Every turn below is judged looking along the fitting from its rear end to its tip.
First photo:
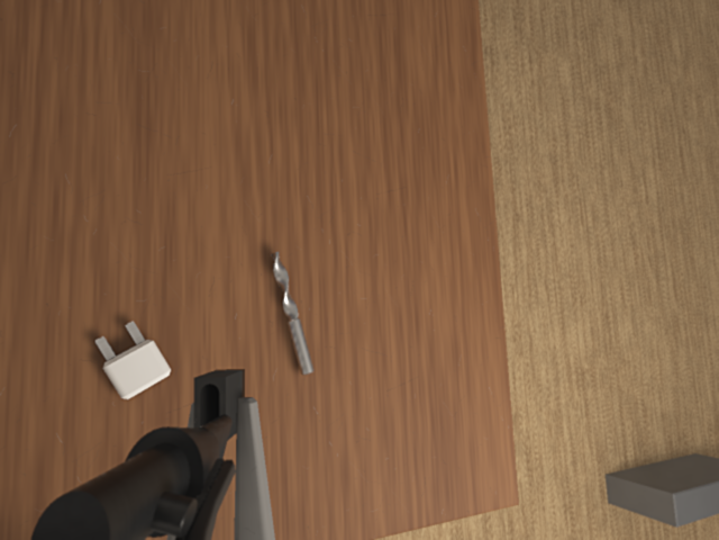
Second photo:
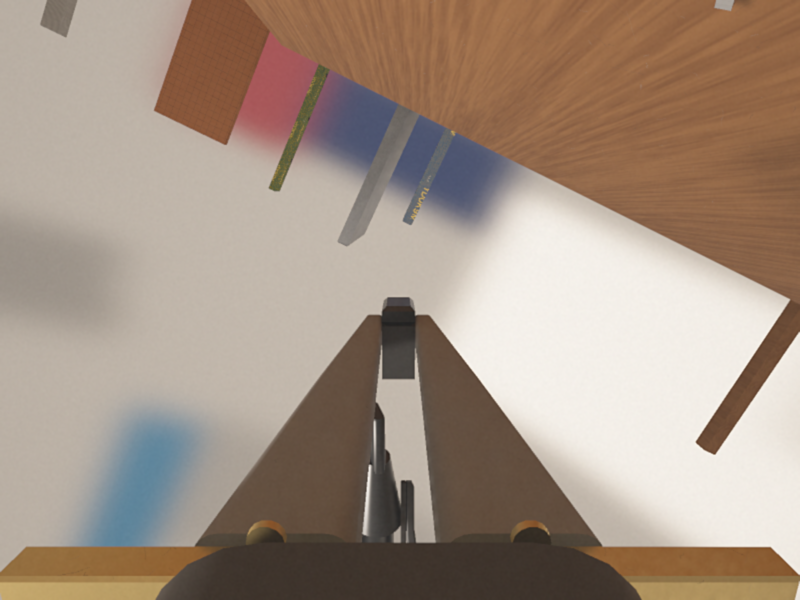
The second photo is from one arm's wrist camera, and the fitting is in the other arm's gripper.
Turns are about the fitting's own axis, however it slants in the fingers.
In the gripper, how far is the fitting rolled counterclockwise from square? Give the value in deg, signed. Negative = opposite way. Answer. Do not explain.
-14
